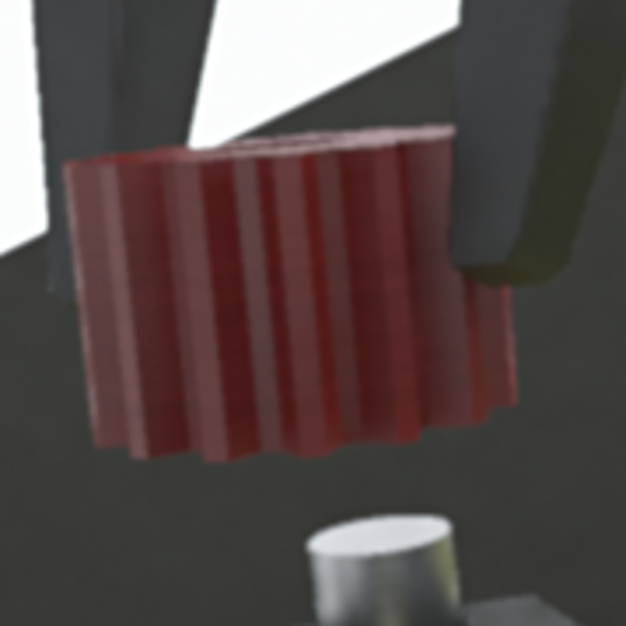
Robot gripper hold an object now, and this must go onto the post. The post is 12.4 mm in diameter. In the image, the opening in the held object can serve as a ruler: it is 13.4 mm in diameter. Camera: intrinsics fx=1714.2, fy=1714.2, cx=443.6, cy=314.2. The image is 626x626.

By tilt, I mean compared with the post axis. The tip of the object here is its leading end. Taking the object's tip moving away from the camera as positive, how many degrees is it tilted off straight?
2°

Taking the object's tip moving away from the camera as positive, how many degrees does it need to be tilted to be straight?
-2°

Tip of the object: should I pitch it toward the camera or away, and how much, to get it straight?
Toward, 2°

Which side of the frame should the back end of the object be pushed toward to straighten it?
Left

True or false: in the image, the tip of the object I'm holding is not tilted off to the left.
False

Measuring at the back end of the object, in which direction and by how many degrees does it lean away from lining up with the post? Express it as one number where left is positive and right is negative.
-2°

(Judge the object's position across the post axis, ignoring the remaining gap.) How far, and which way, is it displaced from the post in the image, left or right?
5 mm left
